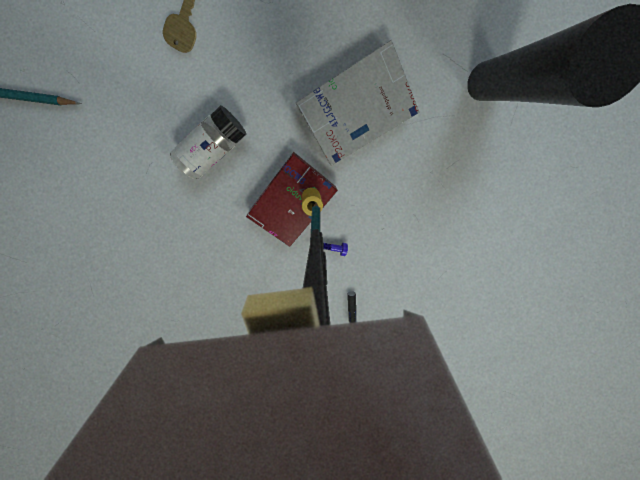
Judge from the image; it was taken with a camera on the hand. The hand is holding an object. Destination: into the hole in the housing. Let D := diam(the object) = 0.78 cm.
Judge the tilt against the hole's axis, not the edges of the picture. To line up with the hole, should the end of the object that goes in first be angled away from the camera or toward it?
away

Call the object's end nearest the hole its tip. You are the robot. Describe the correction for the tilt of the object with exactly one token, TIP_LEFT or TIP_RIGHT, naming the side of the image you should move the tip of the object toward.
TIP_LEFT

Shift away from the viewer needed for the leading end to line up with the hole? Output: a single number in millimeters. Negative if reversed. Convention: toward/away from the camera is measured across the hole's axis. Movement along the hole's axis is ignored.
+3.9

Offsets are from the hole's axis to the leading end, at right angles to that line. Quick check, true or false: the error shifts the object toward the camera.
True

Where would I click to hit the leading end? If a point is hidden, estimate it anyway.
(316, 202)

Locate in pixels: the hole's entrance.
(312, 206)

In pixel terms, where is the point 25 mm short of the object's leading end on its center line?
(316, 213)

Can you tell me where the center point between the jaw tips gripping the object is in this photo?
(318, 246)

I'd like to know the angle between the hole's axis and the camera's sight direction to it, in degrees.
18.0°

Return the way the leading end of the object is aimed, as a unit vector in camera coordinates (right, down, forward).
[0.00, -0.44, 0.90]

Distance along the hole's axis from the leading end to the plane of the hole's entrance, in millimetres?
Unclear from this far: probably 0 to 25 mm. A closer look would help.

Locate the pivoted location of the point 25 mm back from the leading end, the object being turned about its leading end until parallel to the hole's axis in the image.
(318, 211)

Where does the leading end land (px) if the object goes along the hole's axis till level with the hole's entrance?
(316, 201)
